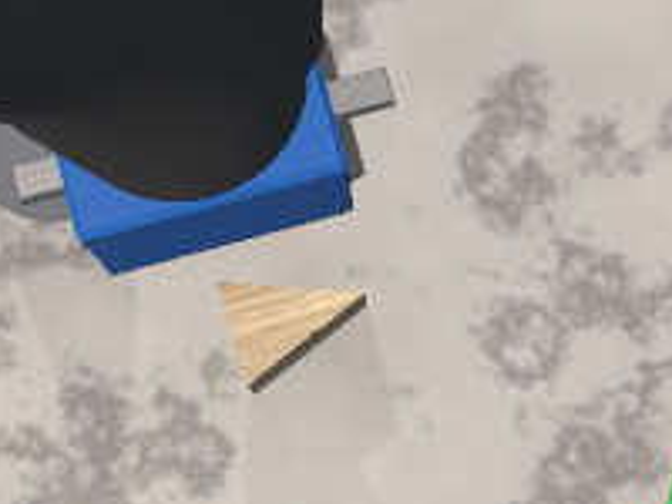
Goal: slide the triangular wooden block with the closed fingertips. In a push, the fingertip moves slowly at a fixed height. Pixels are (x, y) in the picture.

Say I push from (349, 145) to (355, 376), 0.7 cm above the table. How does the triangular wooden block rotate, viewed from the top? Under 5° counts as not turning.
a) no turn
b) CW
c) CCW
b
